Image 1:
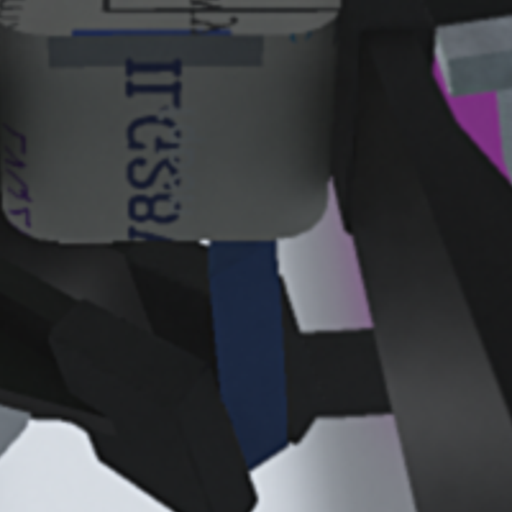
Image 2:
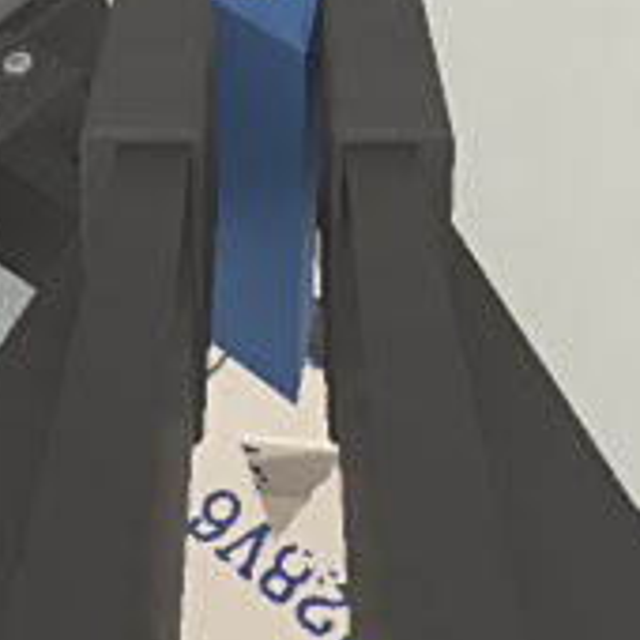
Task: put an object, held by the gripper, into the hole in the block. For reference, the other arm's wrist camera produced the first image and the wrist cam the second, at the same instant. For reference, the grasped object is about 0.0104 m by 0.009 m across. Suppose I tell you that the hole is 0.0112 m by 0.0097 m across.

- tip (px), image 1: [231, 238]
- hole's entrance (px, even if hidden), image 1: [215, 142]
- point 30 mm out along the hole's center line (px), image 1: [211, 322]
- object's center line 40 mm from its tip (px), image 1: [247, 428]
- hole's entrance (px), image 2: [286, 472]
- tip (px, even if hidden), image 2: [274, 359]
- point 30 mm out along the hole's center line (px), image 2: [243, 272]
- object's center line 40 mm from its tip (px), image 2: [277, 49]
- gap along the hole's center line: 14.6 mm
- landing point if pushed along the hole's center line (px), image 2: [293, 450]
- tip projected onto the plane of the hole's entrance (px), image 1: [233, 147]

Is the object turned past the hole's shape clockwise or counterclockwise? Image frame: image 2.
counterclockwise

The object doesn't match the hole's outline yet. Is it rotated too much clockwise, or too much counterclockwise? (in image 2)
It's rotated too much counterclockwise.

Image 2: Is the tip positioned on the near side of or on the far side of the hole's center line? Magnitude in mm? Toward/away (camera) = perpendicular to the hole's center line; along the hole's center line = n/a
far side, 2.1 mm

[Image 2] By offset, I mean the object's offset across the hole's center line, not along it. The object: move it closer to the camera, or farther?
Closer

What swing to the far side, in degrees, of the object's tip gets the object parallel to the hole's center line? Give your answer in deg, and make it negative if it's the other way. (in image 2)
-2

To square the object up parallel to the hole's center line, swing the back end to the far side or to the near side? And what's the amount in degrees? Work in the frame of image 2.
far side, 2°

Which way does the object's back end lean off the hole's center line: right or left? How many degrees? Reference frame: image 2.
right, 8°

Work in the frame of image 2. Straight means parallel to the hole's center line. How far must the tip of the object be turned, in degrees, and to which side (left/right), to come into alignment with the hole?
8 degrees, right

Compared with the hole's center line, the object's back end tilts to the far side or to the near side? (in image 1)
far side

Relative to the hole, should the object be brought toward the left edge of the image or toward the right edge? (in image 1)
It should be brought toward the left edge.
